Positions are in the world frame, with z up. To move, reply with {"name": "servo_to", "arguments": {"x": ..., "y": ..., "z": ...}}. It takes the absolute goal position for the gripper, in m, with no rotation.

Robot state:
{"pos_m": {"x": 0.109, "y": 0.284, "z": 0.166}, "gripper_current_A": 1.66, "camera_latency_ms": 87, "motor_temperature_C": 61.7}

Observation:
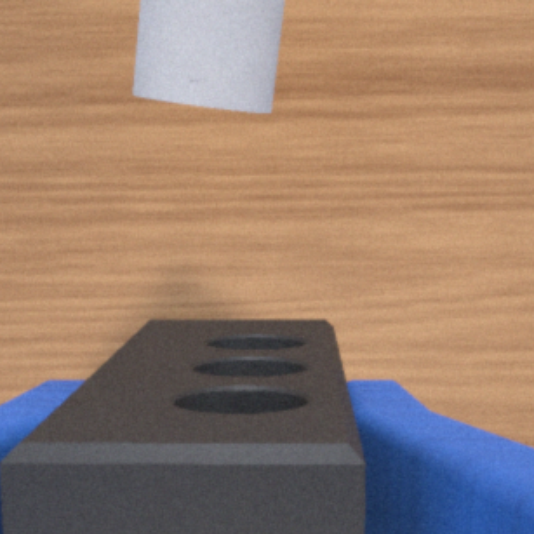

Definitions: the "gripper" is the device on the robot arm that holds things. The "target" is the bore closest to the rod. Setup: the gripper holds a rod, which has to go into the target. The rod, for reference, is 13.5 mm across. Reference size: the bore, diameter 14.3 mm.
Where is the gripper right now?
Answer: {"x": 0.109, "y": 0.284, "z": 0.166}
